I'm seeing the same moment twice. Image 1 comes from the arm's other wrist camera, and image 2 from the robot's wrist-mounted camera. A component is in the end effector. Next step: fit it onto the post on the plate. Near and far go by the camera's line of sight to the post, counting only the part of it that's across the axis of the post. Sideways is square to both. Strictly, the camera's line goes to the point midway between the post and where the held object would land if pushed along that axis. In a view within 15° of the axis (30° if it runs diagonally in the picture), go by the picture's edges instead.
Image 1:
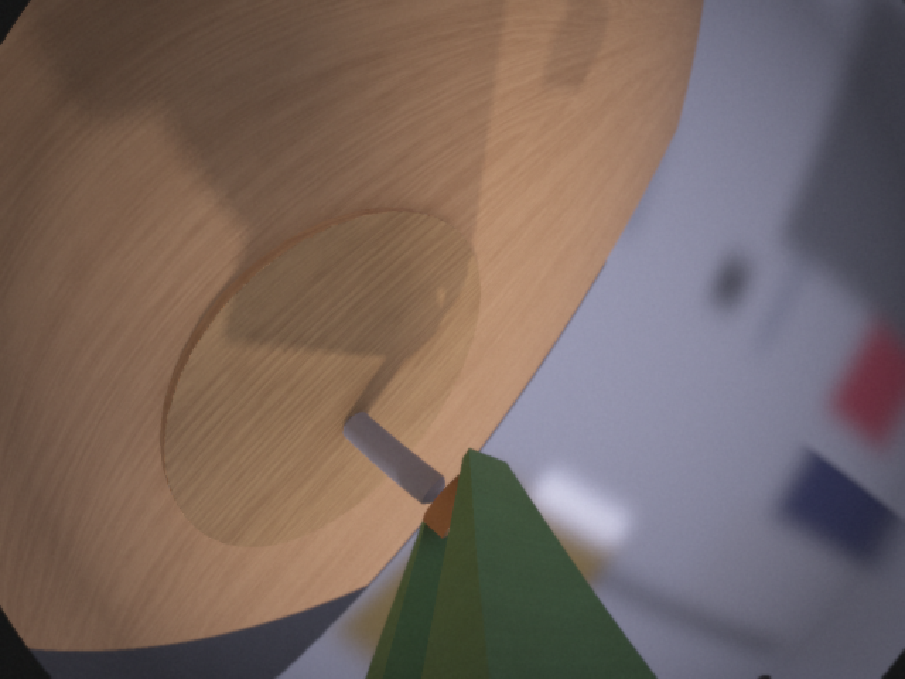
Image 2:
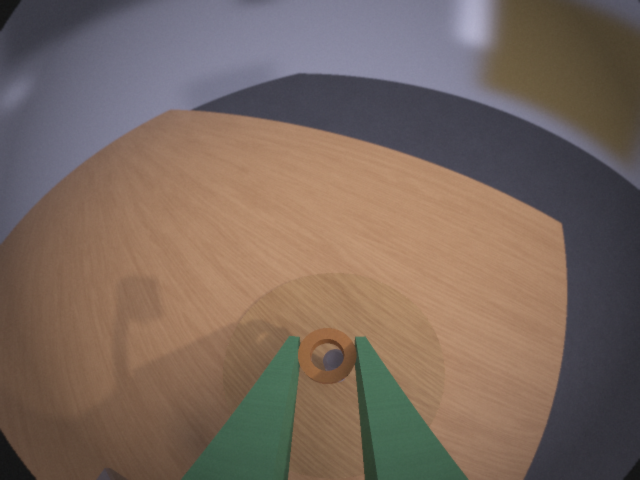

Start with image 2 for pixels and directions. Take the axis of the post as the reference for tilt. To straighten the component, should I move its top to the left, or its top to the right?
Top to the left
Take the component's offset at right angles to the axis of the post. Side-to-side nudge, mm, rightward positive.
3.8 mm
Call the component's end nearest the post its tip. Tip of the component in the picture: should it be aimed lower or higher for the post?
lower
